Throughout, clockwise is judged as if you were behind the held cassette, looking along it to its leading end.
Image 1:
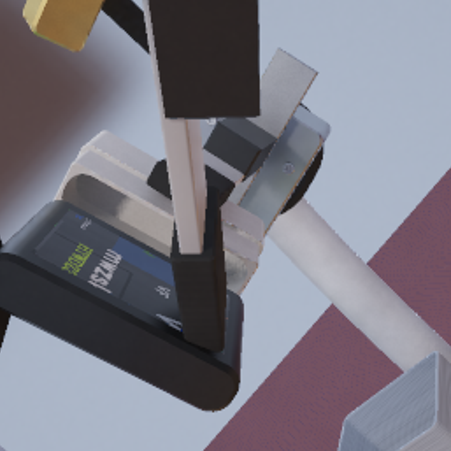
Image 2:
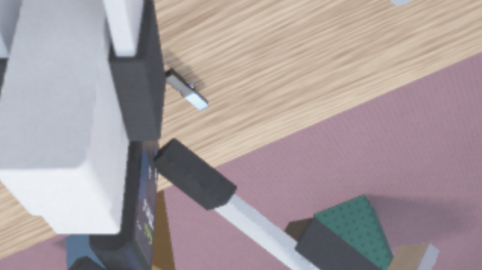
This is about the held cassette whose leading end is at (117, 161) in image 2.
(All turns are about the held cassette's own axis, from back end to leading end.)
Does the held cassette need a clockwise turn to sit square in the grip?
No
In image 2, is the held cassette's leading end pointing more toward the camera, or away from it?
Toward
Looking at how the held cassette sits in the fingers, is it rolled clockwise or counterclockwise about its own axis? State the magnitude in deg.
Clockwise, 31.9°
